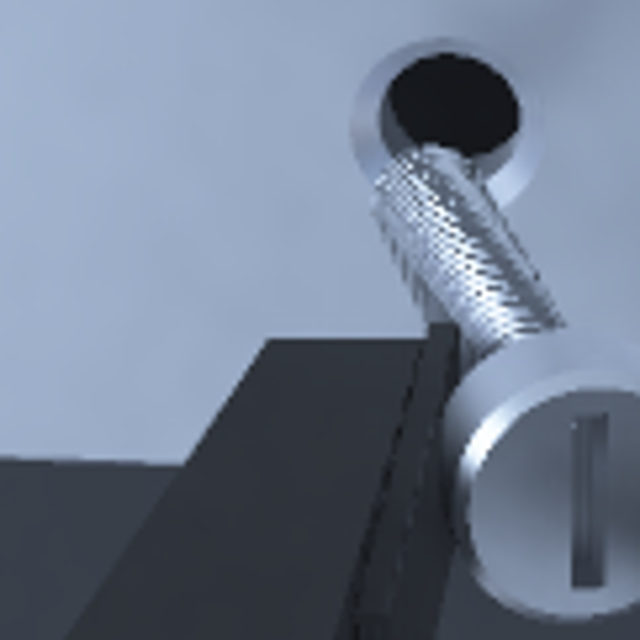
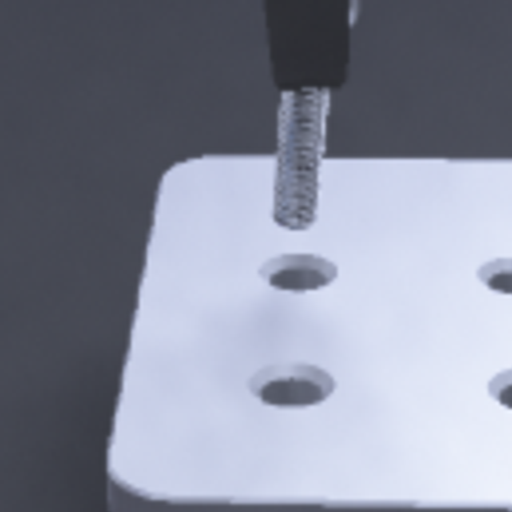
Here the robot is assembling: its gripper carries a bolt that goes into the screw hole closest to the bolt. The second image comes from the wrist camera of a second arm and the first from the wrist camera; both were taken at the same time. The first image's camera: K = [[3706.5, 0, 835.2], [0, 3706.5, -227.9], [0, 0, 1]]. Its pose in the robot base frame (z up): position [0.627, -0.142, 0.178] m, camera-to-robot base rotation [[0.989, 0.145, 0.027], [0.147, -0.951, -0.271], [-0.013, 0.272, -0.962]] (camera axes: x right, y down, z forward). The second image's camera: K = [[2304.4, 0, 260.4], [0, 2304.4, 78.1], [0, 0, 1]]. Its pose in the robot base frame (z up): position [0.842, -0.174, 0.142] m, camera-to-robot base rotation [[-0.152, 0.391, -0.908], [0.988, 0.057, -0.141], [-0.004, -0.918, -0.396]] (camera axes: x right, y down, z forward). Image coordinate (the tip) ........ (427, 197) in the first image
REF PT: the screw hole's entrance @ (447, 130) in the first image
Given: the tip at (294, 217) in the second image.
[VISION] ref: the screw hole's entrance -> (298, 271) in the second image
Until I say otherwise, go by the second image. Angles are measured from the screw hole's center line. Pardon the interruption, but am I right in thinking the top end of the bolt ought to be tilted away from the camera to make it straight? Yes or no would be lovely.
Yes

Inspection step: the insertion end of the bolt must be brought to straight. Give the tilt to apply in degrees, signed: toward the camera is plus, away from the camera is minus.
16°

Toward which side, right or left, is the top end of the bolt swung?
right

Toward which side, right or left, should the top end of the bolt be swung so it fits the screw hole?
left
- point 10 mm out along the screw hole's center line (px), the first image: (420, 215)
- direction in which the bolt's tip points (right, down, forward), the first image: [-0.27, -0.20, 0.94]
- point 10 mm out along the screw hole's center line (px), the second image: (298, 191)
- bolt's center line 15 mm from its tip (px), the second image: (303, 114)
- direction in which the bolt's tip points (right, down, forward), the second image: [-0.05, 0.77, 0.64]
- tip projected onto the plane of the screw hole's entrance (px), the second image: (294, 271)
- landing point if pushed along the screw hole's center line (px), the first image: (444, 140)
